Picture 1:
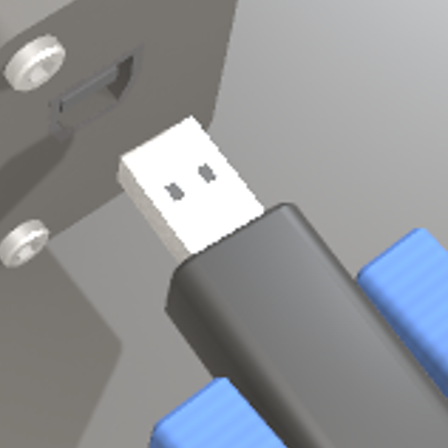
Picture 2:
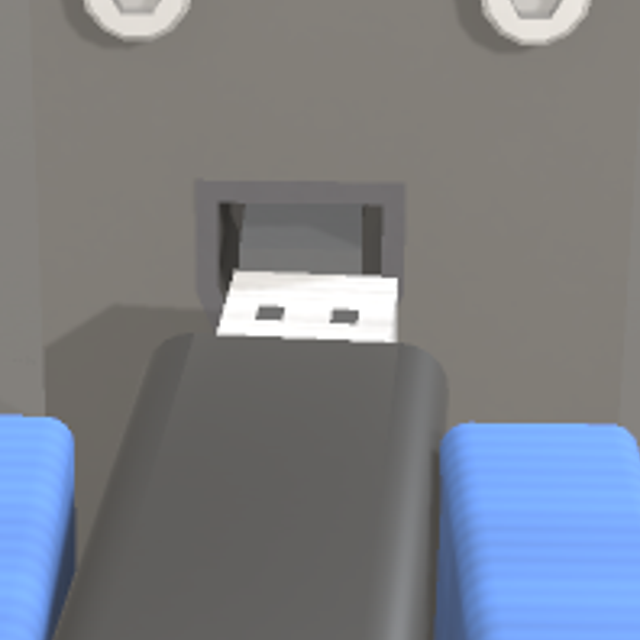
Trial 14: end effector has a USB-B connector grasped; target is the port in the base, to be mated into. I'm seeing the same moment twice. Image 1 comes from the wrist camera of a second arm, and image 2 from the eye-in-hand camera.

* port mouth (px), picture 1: (95, 96)
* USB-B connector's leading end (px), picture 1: (151, 153)
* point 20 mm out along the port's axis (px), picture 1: (227, 256)
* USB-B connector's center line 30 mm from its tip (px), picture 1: (347, 414)
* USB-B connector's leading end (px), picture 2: (314, 341)
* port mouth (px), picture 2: (299, 274)
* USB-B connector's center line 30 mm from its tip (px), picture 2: (259, 624)
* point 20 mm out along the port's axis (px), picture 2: (287, 429)
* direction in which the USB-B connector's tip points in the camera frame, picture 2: [0.10, -0.45, 0.89]
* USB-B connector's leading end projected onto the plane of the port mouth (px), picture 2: (318, 287)
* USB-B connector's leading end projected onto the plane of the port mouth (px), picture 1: (102, 95)

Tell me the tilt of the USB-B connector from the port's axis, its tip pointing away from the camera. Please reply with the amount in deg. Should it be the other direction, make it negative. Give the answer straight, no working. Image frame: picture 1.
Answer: 1

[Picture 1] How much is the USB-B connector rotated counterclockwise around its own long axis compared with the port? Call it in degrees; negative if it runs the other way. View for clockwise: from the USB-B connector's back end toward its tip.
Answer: -1

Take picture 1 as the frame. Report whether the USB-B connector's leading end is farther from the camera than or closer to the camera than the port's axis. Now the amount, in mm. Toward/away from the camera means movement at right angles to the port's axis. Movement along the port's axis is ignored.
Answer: farther, 1.0 mm

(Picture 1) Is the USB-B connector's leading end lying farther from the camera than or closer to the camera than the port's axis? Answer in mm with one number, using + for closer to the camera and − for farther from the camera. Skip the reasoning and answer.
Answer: -1.0
